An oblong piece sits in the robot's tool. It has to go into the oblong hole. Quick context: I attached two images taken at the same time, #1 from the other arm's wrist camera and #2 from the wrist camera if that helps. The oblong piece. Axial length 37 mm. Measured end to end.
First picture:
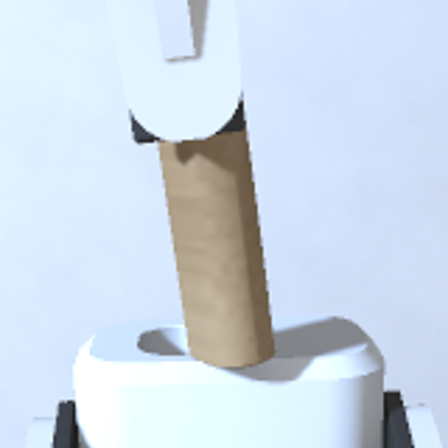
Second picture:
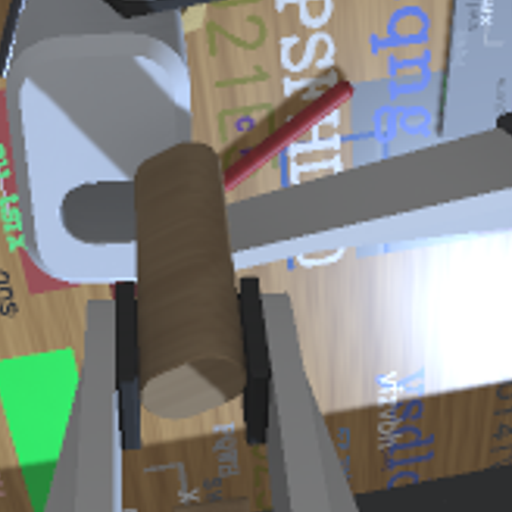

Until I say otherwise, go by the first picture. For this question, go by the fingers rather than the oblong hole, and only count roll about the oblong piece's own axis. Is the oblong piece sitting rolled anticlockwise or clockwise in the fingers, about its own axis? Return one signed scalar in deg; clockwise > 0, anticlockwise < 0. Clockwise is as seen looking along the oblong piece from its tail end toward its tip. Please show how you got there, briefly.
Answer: Across its tip, its midline runs from (201, 363) to (261, 346)
Square in the fingers, that would run from (197, 359) to (266, 350)
So it's rolled about 28° anticlockwise
So: -28
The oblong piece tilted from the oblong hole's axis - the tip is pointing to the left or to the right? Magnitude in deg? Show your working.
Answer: Tip at (231, 354)
20 mm back along its center line: (207, 176)
If it were straight, that would be at (226, 175)
The difference has a component of 19.1 px to the left
At about 9.45 px/mm, that's 19.1 / 9.45 = 2.0 mm
Its tail end leans asin(2.0 / 20) = 6° that way, so its tip points to the right
So: 6 deg right
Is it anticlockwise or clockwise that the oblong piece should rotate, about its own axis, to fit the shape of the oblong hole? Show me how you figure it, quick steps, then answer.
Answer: Across its tip, its midline runs from (201, 363) to (261, 346)
Matched to the oblong hole, that would run from (197, 359) to (266, 350)
So it's rolled about 28° anticlockwise
So: Clockwise
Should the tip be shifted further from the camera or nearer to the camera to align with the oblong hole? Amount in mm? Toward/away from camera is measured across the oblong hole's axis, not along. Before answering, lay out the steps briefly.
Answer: The first picture: tip at (231, 354), oblong hole at (178, 339)
The second picture: tip at (177, 171), oblong hole at (109, 213)
Let g be the gap along the axis, d the offset away from the first picture's camera, and s the offset to the right in the first picture
s ≈ 6.1 mm
In the first picture it looks -1.9 mm out along the axis: 0.96 g + 0.27 d - 0.01 s = -1.9
In the second picture it looks 8.4 mm across the axis (right is positive): -1.0 d - 0.08 s = 8.4
Solving: g = 0.6 mm, d = -8.9 mm
So: 8.9 mm further
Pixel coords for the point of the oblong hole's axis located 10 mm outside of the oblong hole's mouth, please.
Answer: (174, 257)
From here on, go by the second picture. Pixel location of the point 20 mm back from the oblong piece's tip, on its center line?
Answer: (185, 276)
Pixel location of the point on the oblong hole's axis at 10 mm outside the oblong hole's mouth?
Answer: (108, 256)
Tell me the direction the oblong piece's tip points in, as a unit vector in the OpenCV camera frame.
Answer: [0.04, -0.71, 0.70]
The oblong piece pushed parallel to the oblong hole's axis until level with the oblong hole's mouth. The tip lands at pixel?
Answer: (177, 169)
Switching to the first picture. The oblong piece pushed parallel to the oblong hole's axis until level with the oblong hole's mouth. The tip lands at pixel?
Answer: (231, 359)
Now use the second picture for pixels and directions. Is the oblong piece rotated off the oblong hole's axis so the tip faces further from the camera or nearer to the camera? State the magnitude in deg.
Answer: 6 deg nearer
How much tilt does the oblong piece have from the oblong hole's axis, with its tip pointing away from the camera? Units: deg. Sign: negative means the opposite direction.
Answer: -6
